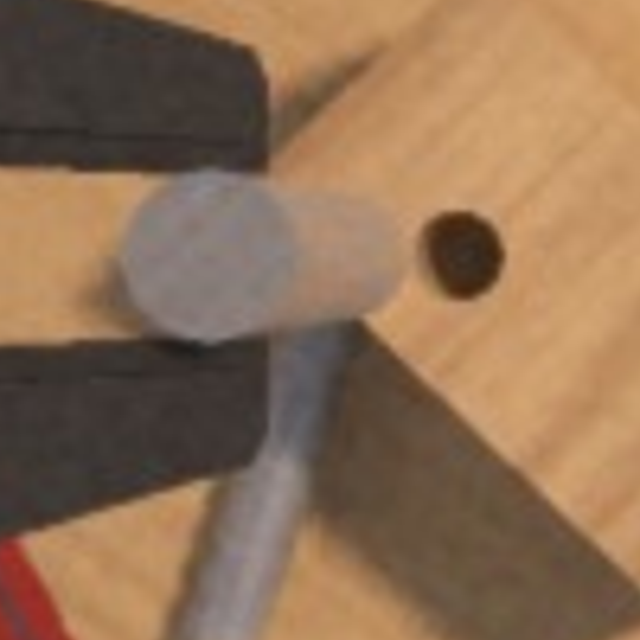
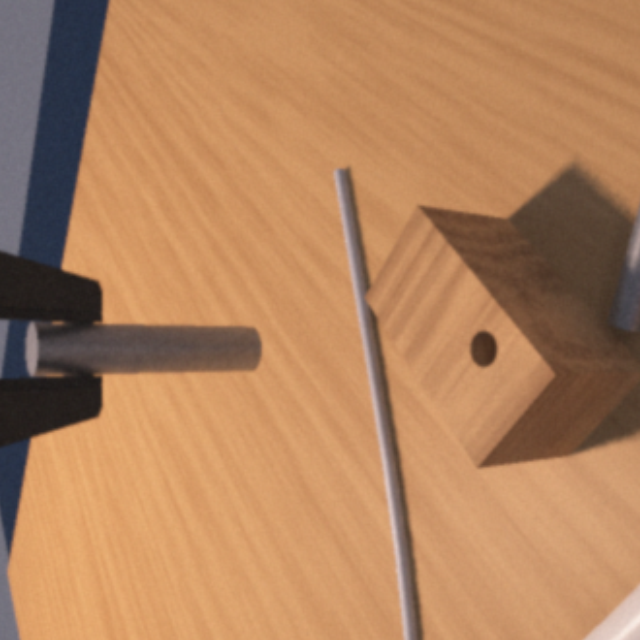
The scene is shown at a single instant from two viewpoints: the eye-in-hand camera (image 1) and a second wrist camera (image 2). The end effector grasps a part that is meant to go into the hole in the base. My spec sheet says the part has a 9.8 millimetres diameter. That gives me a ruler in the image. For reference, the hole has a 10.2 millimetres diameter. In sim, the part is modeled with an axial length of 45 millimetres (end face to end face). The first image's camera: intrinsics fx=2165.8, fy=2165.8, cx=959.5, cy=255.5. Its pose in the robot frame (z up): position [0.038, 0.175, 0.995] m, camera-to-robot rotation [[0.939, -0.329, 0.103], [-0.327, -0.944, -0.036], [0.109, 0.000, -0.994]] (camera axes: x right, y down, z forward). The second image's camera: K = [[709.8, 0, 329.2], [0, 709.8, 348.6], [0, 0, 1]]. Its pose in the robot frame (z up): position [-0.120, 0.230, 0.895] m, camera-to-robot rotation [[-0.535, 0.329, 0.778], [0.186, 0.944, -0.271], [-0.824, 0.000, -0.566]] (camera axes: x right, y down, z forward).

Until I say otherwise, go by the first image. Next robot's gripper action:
It's lined up and straight, so push it straight in.
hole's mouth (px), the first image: x=458, y=256
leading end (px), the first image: x=344, y=256
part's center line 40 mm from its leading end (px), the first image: x=230, y=255
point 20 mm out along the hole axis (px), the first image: x=434, y=256
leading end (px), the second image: x=251, y=348
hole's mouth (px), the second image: x=483, y=349
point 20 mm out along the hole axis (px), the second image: x=429, y=349
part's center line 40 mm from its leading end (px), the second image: x=60, y=349
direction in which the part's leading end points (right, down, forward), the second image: [0.83, 0.00, 0.56]
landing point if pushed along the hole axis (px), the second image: x=483, y=348
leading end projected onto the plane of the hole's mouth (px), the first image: x=457, y=256
